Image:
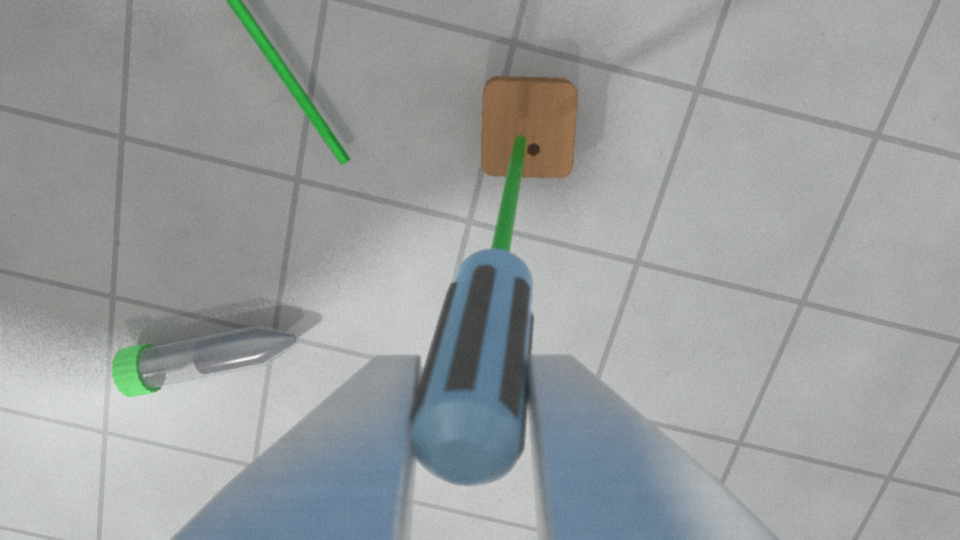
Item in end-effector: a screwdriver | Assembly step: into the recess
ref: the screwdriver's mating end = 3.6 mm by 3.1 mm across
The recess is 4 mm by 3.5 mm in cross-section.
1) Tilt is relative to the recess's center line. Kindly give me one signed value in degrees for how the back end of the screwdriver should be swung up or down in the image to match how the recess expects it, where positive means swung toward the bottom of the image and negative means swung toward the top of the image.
-7°
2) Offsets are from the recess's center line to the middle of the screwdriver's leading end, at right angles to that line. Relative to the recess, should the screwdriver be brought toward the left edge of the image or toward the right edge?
It should be brought toward the right edge.
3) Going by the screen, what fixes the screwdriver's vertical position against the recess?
Bring it lower
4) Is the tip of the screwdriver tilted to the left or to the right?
The tip is tilted to the right.
